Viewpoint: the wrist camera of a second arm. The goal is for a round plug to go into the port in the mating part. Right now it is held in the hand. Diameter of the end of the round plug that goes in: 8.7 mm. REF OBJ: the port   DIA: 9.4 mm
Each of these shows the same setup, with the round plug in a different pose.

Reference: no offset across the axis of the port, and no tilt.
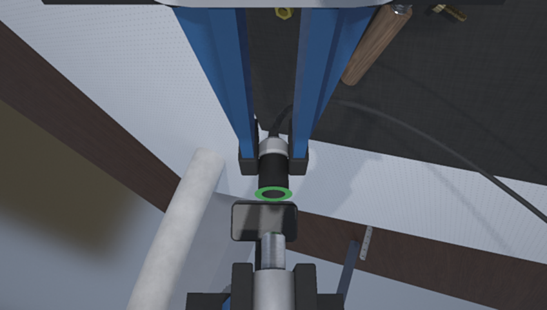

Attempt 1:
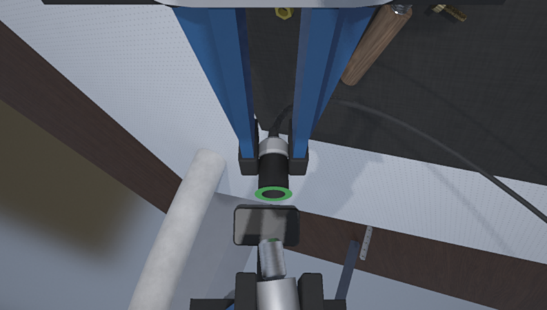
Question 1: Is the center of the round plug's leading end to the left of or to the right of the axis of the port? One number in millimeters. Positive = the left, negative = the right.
1.3
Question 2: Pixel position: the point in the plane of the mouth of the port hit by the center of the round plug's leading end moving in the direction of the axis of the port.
(270, 192)
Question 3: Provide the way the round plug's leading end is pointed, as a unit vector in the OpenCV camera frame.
[-0.13, -0.94, 0.32]
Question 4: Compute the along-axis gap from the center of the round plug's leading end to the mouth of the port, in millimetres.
18.2 mm

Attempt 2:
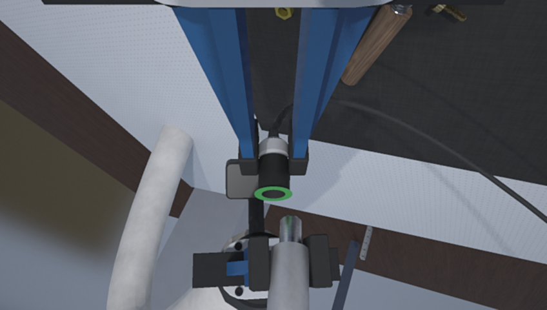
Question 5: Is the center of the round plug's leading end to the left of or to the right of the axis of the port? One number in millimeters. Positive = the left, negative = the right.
-6.9
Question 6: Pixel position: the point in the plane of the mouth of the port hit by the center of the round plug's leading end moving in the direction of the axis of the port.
(290, 203)
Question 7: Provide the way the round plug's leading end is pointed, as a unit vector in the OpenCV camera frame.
[0.06, -0.75, 0.66]
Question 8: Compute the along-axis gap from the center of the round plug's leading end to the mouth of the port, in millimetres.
6.5 mm

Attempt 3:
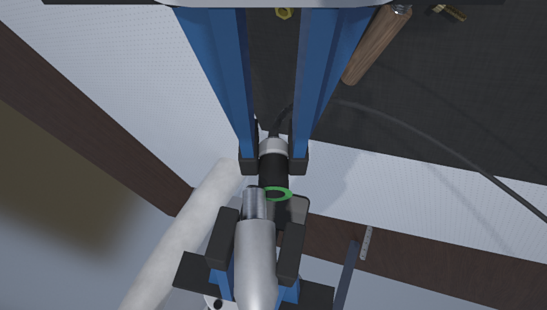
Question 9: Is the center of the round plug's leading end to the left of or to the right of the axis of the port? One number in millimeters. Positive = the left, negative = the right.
7.5
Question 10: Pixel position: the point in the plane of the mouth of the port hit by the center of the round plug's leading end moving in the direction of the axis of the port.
(253, 187)
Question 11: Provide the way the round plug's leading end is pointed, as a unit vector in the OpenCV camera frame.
[-0.05, -0.88, 0.47]
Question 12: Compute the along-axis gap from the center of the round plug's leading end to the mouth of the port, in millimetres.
0.5 mm

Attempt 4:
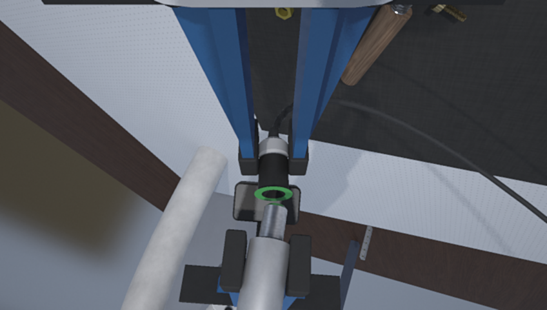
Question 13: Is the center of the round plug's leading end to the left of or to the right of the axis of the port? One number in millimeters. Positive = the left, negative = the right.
-1.1
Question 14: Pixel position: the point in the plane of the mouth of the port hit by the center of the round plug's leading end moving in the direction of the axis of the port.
(276, 188)
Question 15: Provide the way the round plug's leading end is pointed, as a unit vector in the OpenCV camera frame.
[0.16, -0.87, 0.46]
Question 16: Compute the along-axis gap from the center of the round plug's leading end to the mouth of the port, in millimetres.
6.7 mm

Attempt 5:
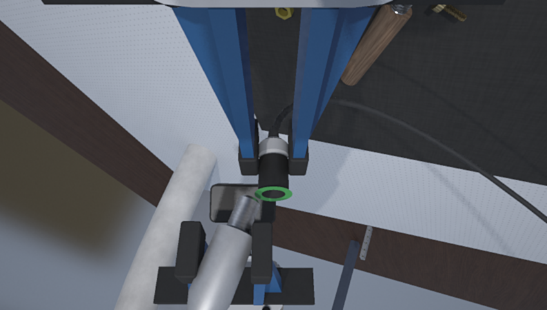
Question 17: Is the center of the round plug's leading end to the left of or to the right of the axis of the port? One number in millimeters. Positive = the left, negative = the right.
8.8
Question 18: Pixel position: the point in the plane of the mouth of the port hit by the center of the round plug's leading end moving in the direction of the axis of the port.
(250, 189)
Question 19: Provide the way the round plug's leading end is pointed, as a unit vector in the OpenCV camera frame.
[0.34, -0.83, 0.43]
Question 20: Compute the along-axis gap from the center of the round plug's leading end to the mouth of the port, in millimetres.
3.6 mm

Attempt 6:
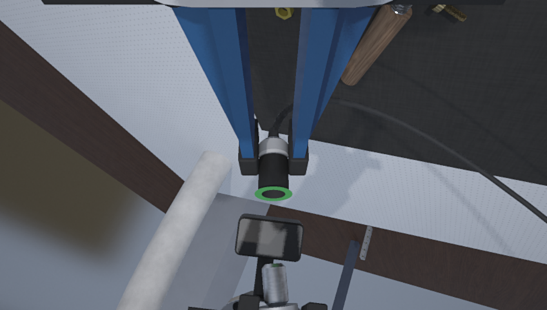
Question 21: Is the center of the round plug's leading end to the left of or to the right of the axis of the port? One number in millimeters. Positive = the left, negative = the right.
0.1
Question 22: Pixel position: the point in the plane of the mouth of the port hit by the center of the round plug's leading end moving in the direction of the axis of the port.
(273, 196)
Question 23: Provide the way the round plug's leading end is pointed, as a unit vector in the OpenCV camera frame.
[-0.09, -0.94, 0.32]
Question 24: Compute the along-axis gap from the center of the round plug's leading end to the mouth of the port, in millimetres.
26.1 mm

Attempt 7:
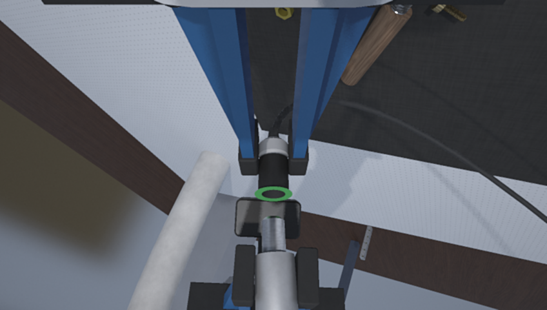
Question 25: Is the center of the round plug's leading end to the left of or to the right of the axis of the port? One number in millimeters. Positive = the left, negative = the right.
0.4
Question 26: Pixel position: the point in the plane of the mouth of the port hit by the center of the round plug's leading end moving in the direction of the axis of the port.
(272, 194)
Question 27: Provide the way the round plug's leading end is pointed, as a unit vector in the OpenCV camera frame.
[-0.05, -0.89, 0.45]
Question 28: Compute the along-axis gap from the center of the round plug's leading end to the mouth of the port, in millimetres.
9.6 mm
